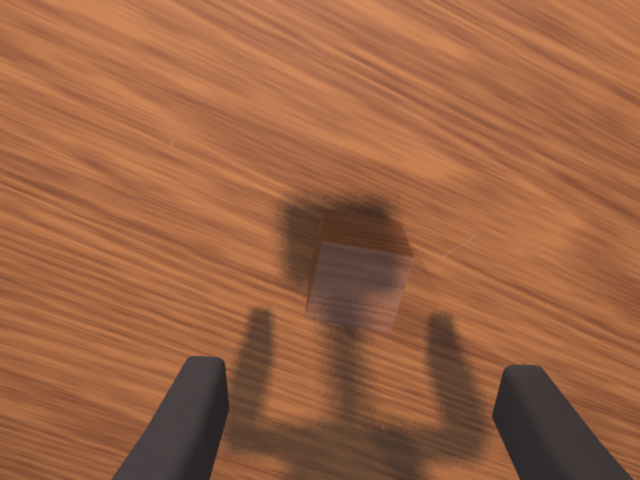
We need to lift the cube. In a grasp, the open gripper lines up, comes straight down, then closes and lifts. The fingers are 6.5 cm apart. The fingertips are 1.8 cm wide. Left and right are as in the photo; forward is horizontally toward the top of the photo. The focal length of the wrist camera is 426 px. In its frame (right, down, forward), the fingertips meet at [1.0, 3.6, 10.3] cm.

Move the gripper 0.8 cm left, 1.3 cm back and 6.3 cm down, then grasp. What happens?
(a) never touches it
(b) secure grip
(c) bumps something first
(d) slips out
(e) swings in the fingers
b
